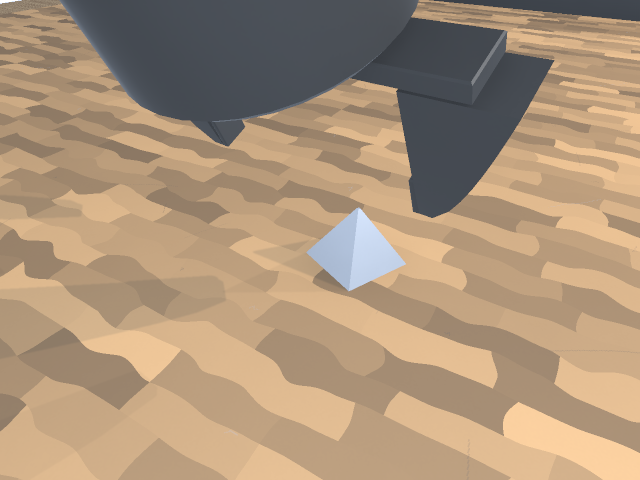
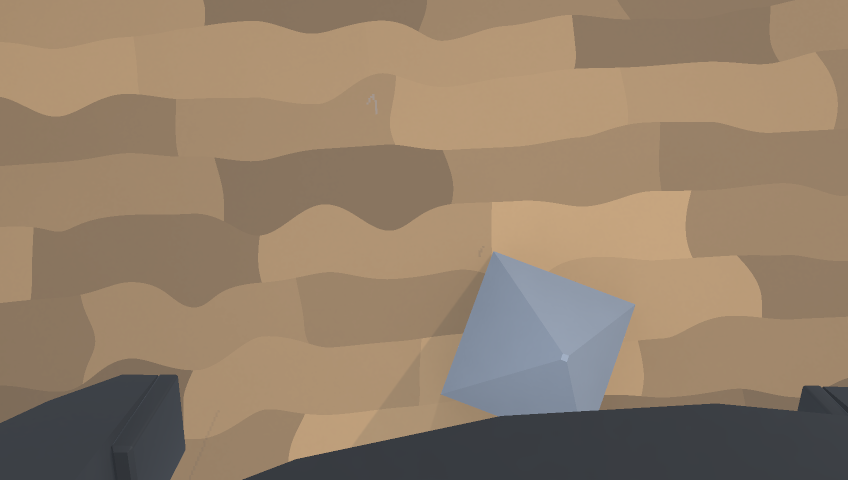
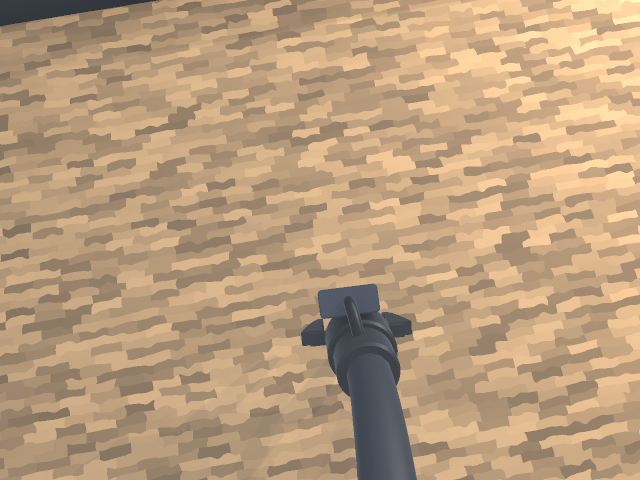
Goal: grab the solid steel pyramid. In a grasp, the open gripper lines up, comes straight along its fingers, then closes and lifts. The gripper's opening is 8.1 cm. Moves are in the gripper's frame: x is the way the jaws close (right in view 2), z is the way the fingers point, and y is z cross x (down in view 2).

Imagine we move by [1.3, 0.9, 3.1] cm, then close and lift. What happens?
It slips out of the fingers as they lift.

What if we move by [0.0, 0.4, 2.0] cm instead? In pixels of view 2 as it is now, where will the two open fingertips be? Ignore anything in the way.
[224, 365] and [727, 373]
